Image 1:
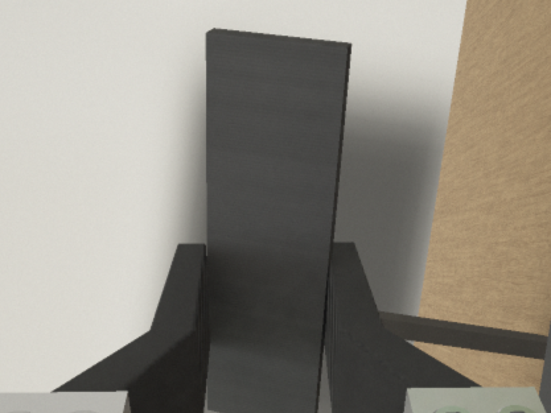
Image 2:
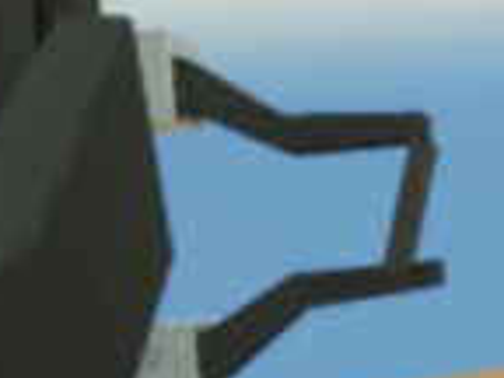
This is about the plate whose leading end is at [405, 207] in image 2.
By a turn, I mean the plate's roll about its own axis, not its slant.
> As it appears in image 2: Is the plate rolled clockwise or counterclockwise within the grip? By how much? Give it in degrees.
clockwise, 17.4°

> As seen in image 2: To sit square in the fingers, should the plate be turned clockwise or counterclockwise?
counterclockwise

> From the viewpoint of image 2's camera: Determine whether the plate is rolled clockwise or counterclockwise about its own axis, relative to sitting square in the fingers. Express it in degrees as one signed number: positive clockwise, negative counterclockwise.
17.4

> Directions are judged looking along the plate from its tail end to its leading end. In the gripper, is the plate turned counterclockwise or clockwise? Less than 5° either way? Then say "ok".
counterclockwise
